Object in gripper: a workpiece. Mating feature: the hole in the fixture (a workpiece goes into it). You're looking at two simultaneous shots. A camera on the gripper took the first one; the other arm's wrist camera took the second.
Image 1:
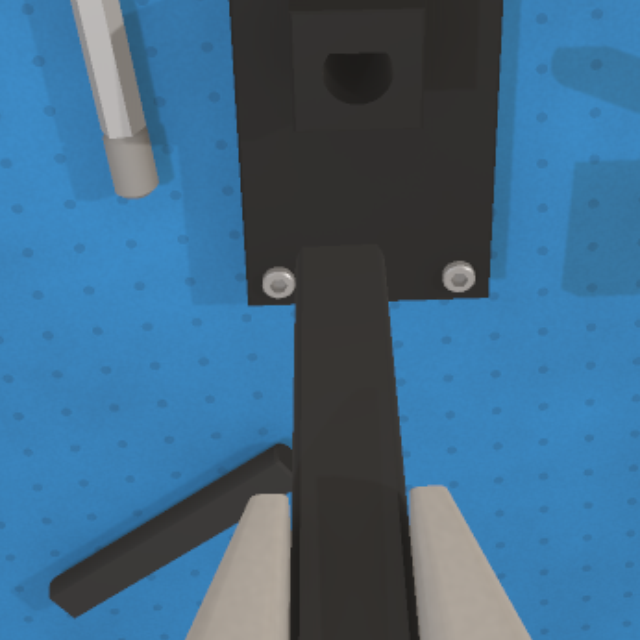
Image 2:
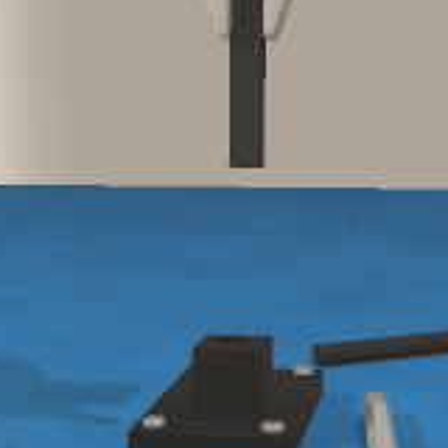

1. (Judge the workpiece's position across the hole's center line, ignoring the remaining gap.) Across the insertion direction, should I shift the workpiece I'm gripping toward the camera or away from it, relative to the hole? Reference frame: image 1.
I should shift it away from the camera.
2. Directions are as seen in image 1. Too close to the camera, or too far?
Too close.
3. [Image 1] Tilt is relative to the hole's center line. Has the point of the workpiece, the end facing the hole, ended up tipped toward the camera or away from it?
Toward the camera
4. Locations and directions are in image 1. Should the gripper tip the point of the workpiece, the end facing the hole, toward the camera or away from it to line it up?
Away from it
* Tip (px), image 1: (340, 262)
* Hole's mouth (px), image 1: (357, 72)
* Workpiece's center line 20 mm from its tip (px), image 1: (345, 412)
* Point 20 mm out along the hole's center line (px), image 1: (364, 144)
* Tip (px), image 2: (246, 168)
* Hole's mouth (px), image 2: (233, 341)
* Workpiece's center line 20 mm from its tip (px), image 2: (247, 87)
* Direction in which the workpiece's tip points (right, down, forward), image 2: [-0.02, 0.99, 0.16]
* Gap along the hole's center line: 45.0 mm
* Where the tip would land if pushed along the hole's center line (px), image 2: (246, 342)
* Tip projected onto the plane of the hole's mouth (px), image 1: (331, 70)
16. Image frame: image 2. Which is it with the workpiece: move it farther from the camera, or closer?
Move it farther from the camera, 1.1 mm.
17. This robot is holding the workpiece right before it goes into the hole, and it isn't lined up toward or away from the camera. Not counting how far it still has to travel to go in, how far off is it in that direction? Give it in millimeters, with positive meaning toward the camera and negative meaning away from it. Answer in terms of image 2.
+1.1 mm
